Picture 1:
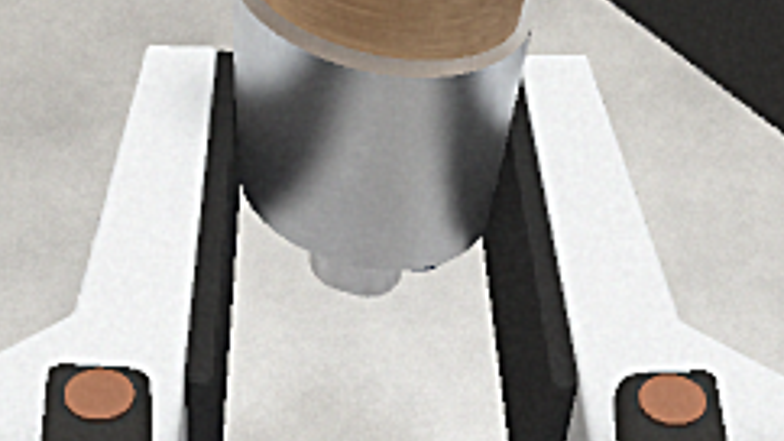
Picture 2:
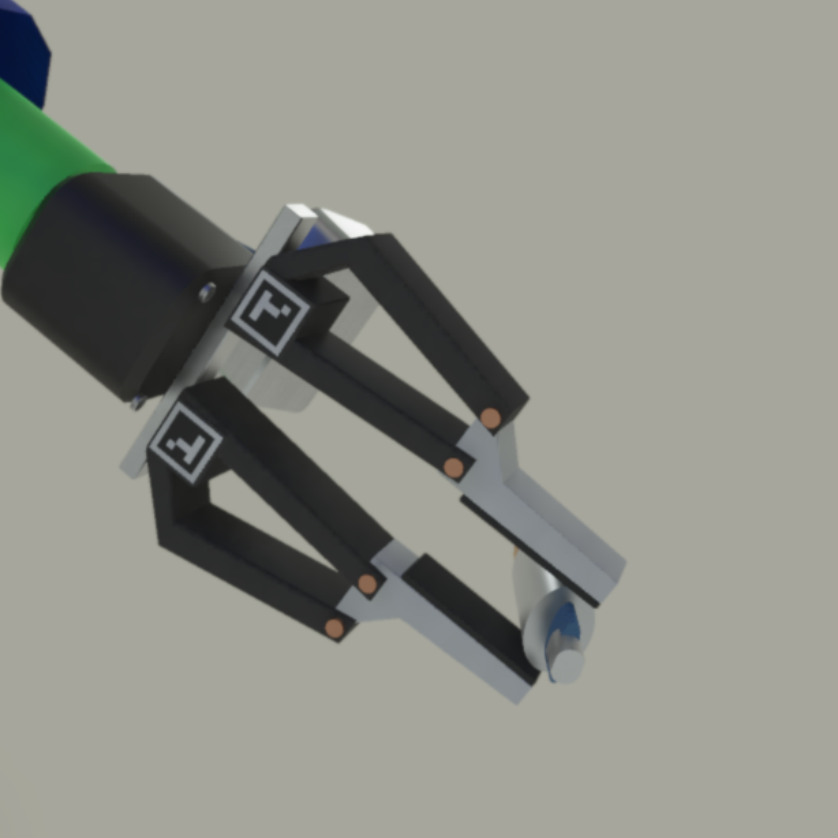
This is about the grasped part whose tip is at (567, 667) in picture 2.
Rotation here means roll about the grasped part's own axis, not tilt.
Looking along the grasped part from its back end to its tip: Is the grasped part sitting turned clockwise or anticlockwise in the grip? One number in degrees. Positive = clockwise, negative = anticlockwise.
17.6
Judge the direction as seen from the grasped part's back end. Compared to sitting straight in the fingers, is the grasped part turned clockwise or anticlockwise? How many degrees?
17.6 degrees clockwise
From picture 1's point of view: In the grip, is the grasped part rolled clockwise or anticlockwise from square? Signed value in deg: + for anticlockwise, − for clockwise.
-17.6
